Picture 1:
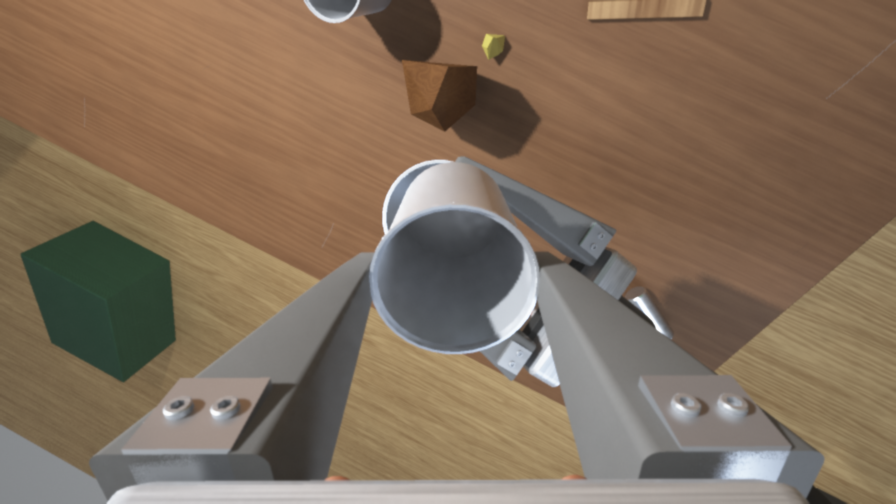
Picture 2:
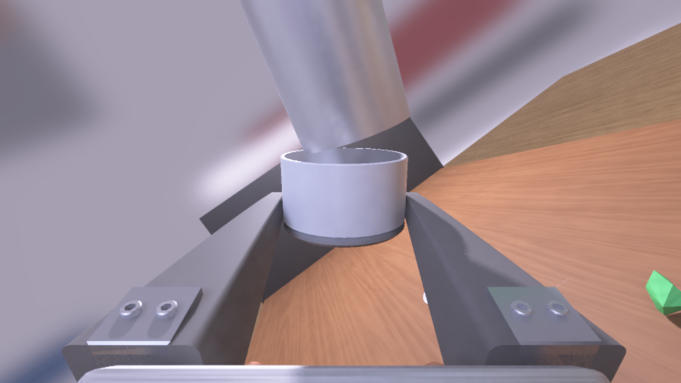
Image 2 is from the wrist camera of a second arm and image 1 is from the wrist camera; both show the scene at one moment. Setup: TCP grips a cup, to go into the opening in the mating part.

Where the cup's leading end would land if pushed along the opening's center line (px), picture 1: (450,212)
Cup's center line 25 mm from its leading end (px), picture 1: (454,232)
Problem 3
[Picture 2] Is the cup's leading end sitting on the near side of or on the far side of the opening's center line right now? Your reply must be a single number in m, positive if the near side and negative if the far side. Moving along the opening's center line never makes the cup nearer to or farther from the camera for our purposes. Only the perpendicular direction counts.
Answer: 0.0026
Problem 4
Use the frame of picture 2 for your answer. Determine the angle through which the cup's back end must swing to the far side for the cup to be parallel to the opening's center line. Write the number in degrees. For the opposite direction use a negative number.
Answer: 4.0
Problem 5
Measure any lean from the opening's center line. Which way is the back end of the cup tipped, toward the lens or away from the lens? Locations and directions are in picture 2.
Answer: Toward the lens
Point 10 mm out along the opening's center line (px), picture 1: (443,218)
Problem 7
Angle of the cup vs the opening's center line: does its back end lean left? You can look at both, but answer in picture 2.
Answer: Yes
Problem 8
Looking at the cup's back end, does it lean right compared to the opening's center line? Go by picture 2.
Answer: No
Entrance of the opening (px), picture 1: (440,218)
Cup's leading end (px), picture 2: (356,132)
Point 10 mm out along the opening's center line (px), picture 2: (344,133)
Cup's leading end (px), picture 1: (454,212)
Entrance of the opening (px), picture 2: (344,154)
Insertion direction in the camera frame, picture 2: [0.00, 0.97, 0.23]
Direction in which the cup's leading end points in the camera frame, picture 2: [0.33, 0.90, 0.28]
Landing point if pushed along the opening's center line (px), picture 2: (355,155)
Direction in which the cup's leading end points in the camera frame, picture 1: [0.00, -0.42, 0.91]
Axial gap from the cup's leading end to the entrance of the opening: 0.0106 m
